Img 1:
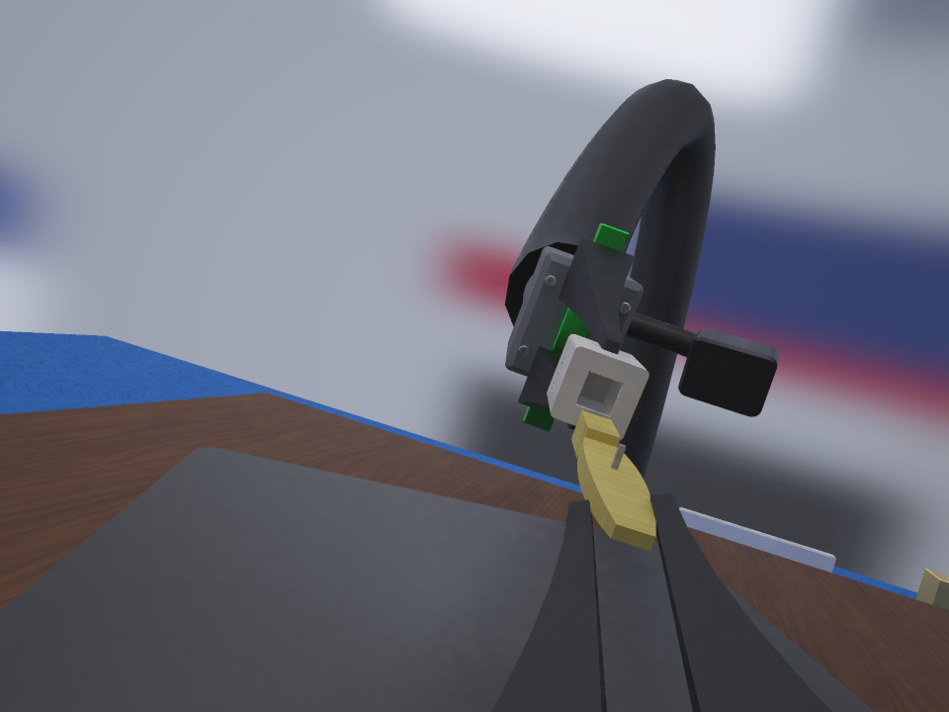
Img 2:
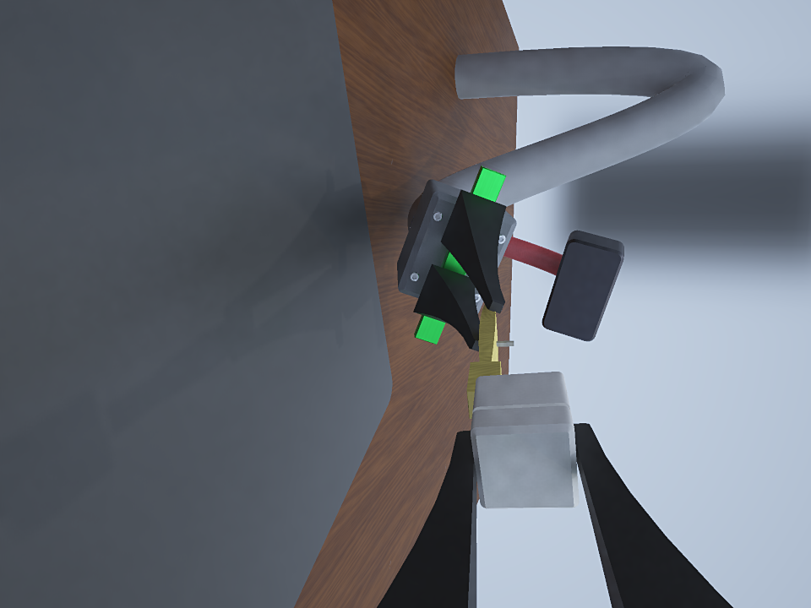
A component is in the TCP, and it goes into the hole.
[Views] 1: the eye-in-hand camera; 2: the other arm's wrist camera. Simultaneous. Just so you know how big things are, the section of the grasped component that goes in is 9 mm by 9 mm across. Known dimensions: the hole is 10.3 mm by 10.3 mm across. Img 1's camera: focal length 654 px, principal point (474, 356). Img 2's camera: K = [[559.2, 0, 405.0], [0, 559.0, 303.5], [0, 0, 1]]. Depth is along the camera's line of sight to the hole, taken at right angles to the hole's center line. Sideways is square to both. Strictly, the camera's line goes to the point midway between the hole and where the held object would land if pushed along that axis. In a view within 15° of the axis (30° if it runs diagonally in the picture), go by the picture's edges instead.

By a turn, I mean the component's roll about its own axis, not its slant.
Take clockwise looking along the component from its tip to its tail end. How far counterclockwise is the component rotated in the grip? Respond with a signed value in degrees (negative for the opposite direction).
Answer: +26
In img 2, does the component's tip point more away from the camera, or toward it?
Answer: toward
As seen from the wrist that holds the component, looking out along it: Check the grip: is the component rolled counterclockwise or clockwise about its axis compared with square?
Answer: clockwise
